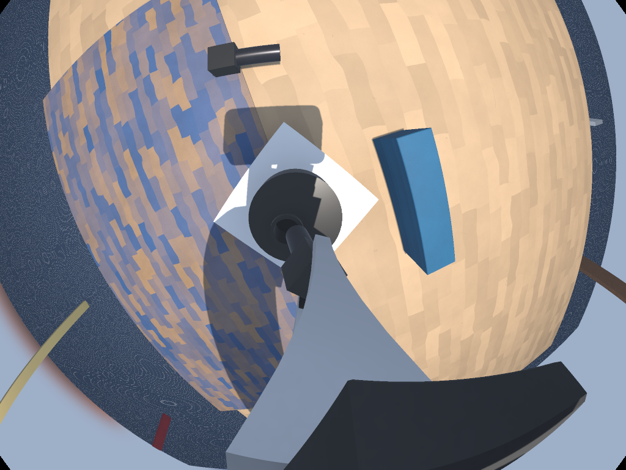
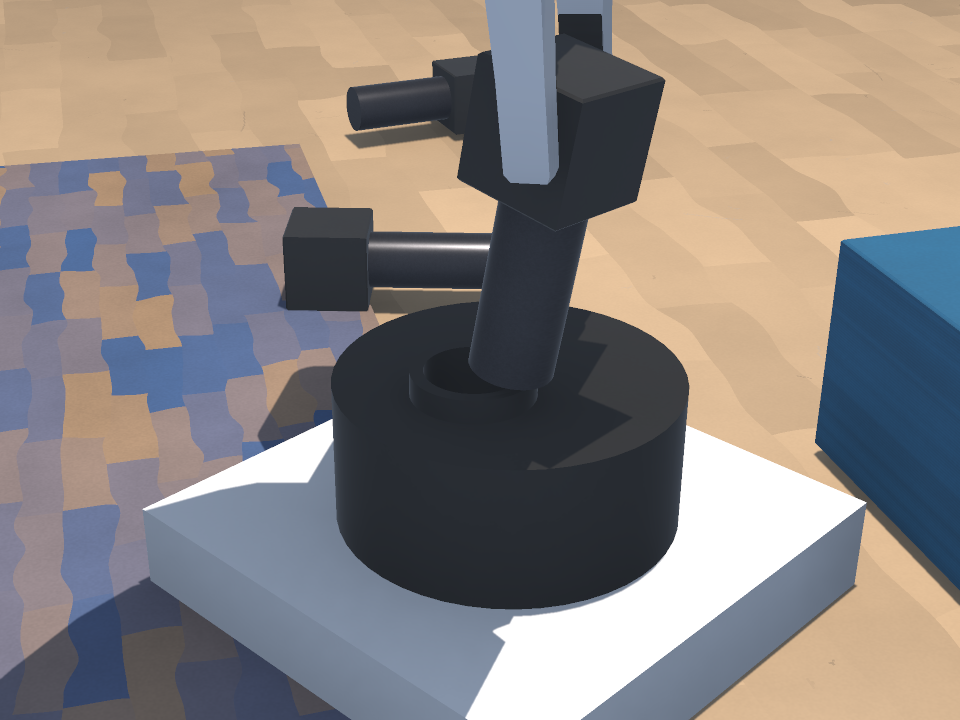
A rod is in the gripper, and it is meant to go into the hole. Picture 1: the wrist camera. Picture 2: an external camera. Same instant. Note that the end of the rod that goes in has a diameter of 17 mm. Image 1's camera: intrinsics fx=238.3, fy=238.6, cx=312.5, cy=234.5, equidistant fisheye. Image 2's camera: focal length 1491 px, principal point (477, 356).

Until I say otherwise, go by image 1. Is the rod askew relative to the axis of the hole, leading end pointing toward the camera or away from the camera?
toward
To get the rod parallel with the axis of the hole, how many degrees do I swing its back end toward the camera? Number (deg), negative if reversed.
+3
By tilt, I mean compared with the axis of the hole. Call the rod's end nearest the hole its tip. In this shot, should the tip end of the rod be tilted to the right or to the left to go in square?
It should be tilted to the right.
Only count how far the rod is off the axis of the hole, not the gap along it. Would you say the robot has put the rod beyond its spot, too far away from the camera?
Yes
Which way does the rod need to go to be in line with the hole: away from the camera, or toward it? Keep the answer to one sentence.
It needs to go toward the camera.
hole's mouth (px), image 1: (286, 231)
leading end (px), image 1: (296, 235)
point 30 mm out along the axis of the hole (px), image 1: (285, 247)
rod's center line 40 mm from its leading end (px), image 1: (308, 262)
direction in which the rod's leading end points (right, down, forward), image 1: [-0.23, -0.40, 0.89]
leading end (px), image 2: (511, 366)
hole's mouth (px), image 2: (473, 369)
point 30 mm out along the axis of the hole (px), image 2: (474, 229)
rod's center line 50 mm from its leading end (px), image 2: (559, 131)
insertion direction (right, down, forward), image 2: [-0.01, 0.89, 0.46]
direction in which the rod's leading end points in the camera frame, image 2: [-0.16, 0.84, 0.51]
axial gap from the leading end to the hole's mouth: 2.5 mm
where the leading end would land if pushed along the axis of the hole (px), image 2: (511, 377)
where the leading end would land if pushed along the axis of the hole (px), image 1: (296, 234)
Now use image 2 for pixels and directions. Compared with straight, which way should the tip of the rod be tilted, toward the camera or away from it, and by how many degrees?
Toward the camera, 4°
